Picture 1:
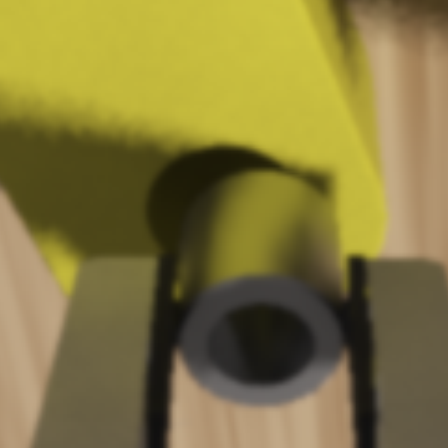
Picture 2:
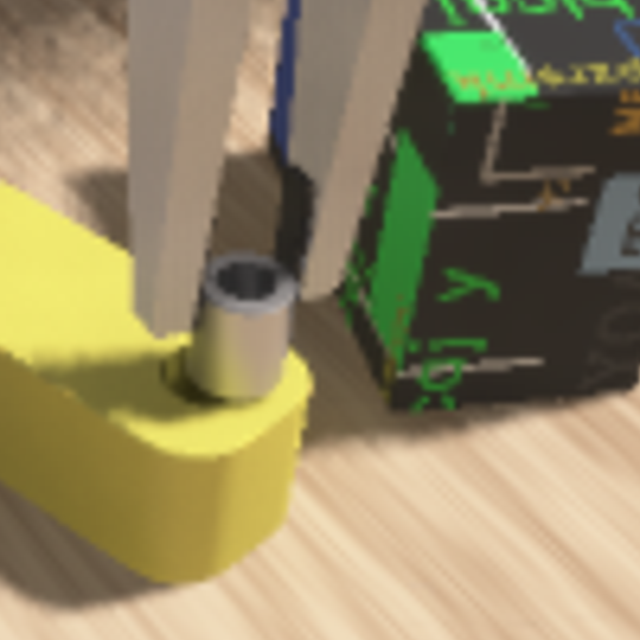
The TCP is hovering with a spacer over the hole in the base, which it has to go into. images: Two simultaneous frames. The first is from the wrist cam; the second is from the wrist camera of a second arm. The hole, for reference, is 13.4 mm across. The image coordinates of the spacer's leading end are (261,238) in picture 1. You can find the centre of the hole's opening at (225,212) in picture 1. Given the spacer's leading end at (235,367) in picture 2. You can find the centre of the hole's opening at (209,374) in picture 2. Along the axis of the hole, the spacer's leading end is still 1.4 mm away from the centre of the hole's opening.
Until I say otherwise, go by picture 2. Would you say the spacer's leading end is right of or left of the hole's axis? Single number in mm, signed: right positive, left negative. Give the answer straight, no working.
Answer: 3.3
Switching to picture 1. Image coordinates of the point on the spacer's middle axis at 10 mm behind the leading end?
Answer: (261,311)
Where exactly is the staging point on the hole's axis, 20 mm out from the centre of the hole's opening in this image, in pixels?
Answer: (221,366)
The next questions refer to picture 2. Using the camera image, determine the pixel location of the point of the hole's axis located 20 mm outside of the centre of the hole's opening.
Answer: (224,252)
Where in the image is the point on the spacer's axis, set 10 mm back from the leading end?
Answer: (243,307)
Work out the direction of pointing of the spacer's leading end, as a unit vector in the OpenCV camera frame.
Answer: [-0.04, 0.70, 0.71]
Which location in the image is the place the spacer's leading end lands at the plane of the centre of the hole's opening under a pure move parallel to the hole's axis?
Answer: (234,375)
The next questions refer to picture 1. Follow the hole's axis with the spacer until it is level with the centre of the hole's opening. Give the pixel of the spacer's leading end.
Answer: (261,228)
